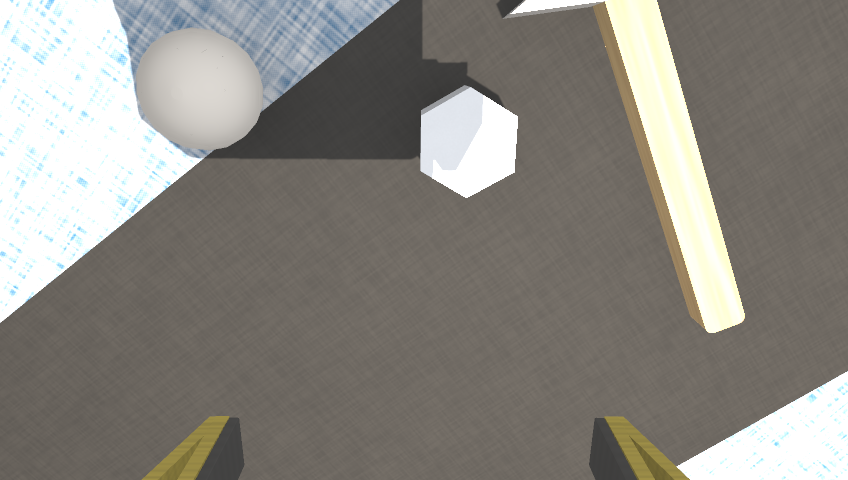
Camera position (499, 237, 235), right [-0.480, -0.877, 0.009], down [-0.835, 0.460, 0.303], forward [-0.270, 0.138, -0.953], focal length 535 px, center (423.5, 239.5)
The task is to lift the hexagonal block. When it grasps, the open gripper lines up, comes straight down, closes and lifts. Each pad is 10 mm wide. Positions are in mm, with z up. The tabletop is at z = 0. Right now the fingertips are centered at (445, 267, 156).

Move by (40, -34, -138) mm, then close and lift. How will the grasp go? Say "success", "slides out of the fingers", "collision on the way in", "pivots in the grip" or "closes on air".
slides out of the fingers
